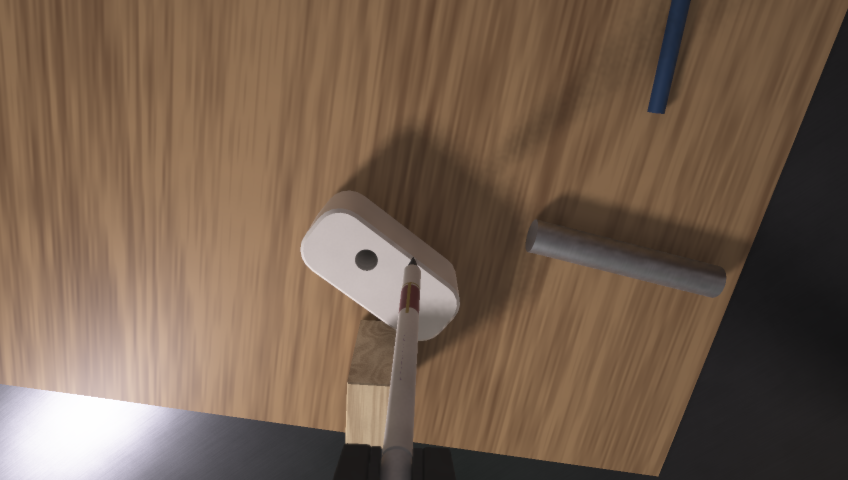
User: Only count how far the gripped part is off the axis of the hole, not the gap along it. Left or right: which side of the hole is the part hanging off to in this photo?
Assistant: right
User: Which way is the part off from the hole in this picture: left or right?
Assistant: right
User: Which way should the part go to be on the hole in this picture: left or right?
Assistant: left
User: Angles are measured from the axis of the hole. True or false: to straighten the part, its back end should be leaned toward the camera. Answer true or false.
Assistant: true
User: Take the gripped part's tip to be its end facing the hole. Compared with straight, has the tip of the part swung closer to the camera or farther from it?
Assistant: closer
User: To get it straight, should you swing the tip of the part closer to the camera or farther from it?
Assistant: farther
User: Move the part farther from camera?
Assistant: Yes
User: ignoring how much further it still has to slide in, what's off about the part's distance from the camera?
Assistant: it's too close
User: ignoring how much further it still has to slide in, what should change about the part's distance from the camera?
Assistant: make it farther
